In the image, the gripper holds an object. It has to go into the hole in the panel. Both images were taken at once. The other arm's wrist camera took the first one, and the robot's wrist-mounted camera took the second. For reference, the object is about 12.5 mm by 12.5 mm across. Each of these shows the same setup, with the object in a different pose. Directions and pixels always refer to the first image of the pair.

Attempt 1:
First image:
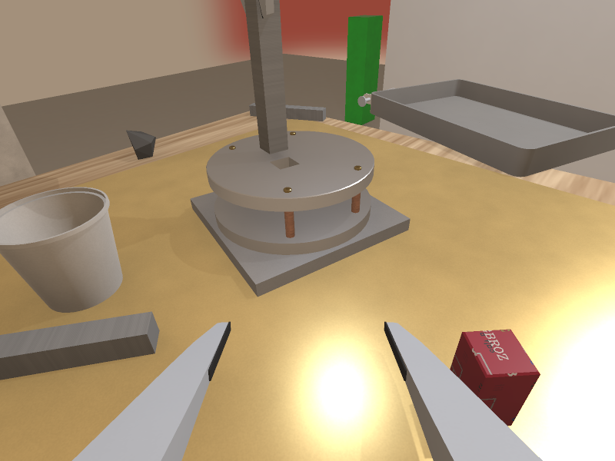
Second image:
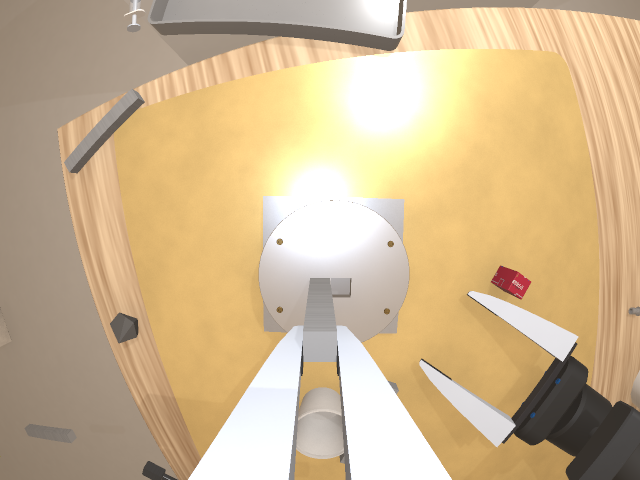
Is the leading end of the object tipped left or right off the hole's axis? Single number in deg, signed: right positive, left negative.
0

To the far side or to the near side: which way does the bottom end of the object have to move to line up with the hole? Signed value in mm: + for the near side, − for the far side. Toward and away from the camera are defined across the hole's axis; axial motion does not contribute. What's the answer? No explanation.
12

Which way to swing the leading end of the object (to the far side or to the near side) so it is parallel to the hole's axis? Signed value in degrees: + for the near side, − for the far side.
0

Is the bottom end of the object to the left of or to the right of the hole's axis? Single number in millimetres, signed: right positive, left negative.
-6

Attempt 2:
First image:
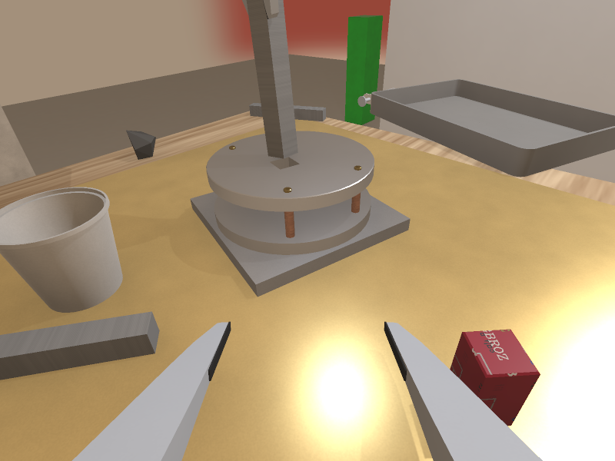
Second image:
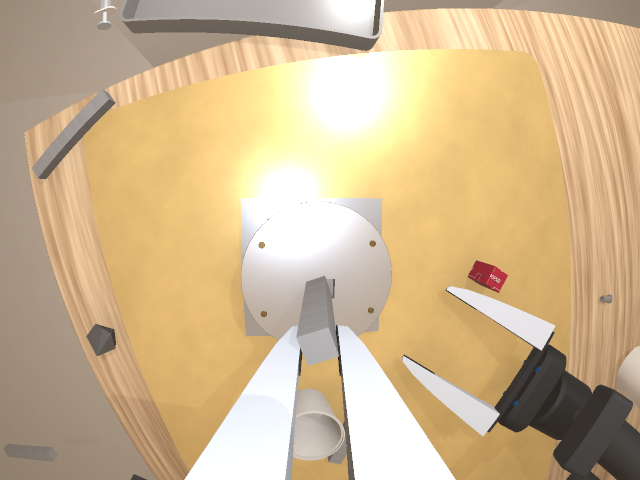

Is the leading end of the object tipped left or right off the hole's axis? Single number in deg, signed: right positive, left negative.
3

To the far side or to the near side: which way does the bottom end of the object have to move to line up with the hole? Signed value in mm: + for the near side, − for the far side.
5

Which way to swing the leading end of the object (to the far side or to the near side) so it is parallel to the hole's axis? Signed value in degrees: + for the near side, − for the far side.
-6

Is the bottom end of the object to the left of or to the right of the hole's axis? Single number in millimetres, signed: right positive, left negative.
0

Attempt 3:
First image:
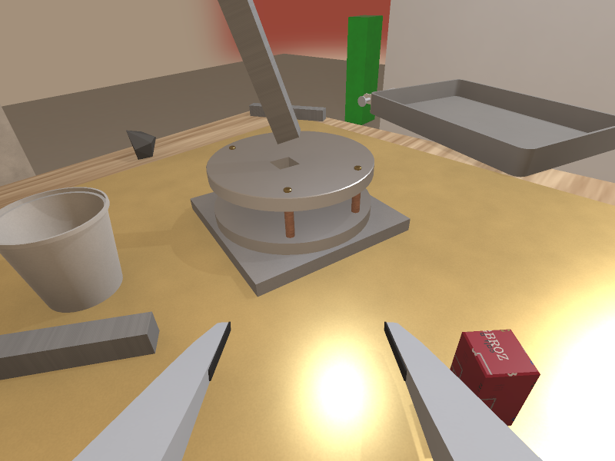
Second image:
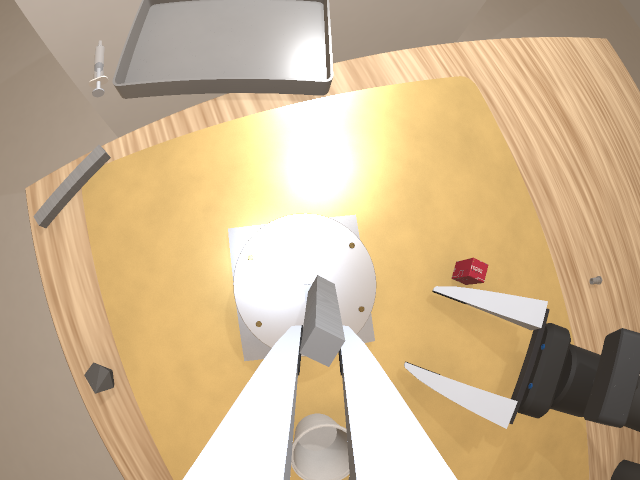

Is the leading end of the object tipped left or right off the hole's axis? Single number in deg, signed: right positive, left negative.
18

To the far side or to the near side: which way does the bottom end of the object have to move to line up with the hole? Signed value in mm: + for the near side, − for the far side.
-1

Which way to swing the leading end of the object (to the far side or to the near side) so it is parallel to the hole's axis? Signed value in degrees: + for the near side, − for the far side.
-2

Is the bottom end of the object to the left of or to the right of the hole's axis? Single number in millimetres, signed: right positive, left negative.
4

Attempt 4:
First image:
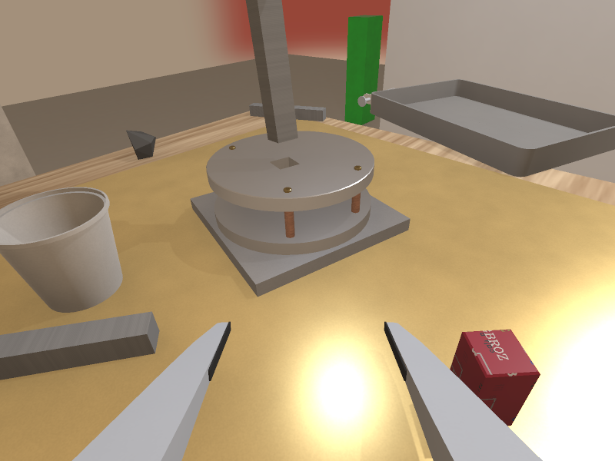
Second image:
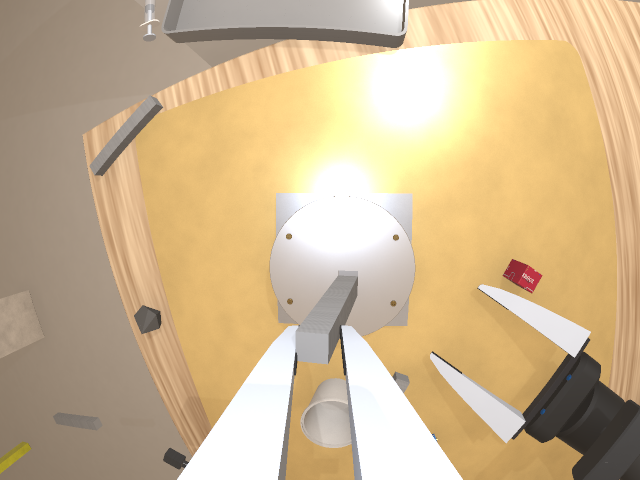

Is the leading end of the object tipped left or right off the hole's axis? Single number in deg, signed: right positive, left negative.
4

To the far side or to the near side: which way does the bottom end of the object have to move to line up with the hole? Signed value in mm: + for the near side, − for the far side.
0

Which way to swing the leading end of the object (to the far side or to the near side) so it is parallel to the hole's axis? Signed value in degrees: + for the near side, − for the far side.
-6

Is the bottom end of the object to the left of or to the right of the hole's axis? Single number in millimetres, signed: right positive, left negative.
0

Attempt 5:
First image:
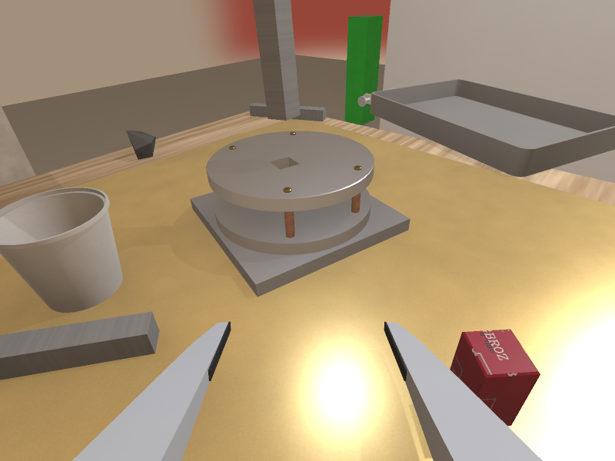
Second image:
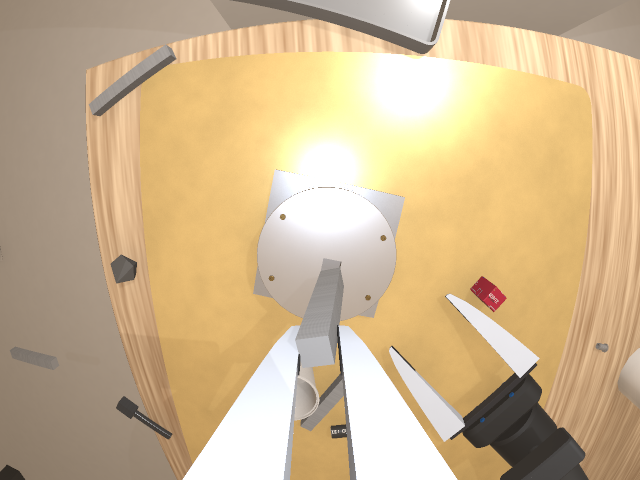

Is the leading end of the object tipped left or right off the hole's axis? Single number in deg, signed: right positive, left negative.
3

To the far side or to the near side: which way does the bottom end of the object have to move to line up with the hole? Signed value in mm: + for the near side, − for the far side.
0

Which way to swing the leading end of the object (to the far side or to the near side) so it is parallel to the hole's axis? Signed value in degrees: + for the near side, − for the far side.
-4

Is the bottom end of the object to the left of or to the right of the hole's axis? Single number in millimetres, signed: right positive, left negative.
1

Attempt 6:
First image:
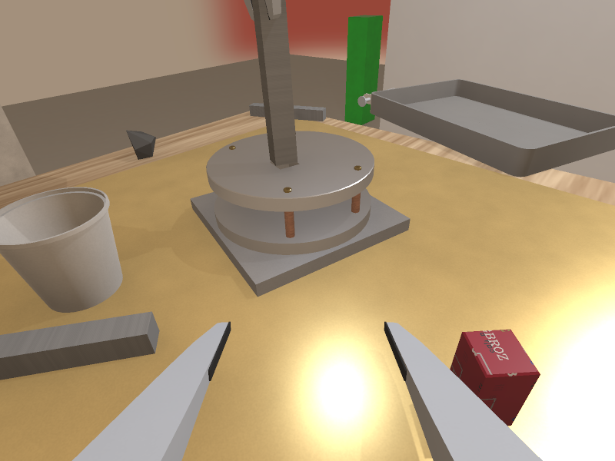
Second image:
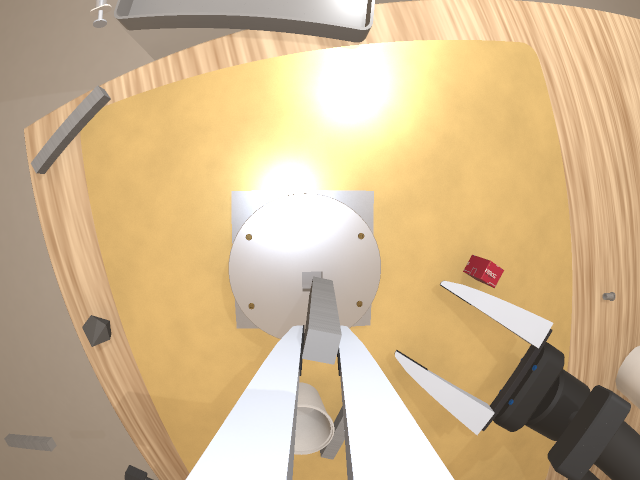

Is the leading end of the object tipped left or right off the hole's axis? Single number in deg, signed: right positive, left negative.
1

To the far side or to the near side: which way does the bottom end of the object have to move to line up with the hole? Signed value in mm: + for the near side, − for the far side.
-6

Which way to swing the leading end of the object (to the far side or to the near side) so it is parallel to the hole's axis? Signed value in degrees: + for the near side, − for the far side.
-5

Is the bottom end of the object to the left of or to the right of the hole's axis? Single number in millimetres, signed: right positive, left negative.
0
